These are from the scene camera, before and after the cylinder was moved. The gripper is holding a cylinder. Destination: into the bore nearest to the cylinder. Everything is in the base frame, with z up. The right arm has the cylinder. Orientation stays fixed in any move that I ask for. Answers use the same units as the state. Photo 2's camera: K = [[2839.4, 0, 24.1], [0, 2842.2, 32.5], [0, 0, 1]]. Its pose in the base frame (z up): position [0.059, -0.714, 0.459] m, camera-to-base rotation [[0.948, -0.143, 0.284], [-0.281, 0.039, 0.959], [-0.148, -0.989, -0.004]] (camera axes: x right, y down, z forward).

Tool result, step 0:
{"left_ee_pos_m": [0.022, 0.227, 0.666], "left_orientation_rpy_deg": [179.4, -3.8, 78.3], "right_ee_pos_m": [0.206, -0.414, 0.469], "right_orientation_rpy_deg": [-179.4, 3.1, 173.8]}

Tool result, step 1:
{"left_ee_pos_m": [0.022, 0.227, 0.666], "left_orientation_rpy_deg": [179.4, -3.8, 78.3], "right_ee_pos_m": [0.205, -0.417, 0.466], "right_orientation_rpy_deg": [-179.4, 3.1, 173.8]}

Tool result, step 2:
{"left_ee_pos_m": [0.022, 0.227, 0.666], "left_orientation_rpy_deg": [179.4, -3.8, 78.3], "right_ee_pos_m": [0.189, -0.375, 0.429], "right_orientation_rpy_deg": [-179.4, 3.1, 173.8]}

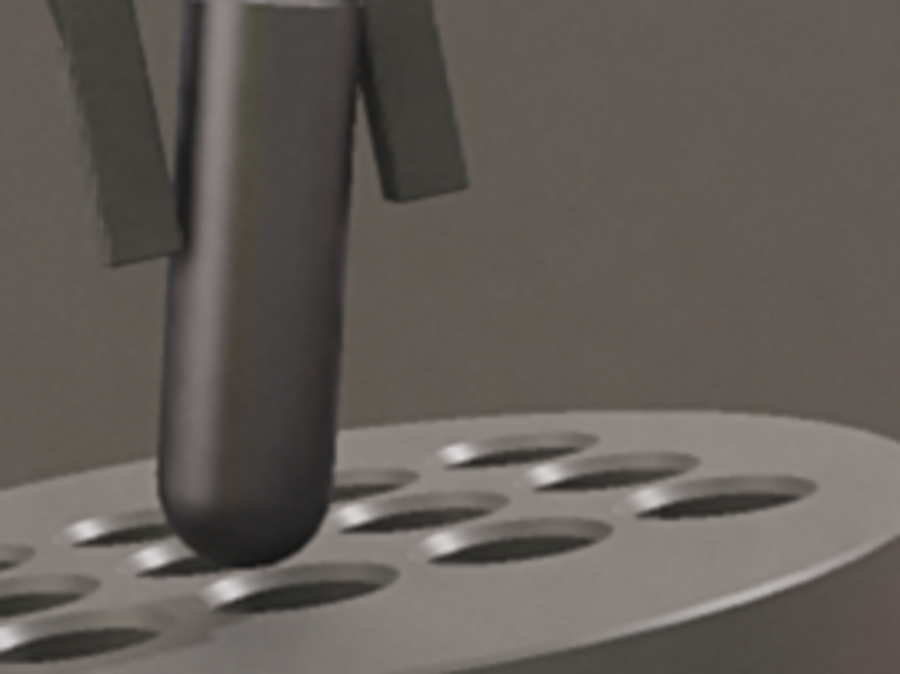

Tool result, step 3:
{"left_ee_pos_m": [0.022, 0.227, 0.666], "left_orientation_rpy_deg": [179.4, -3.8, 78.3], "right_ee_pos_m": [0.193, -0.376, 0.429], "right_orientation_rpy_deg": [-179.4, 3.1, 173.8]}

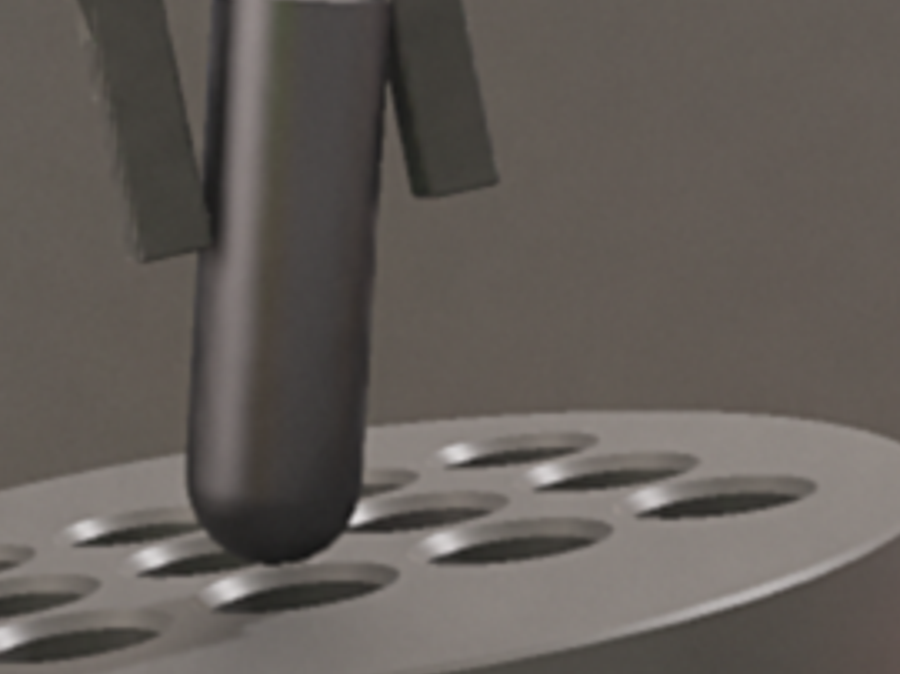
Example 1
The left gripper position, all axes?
[0.022, 0.227, 0.666]
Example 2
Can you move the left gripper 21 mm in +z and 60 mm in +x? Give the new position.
[0.082, 0.227, 0.687]
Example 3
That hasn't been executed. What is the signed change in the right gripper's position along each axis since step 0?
[-0.013, 0.038, -0.040]
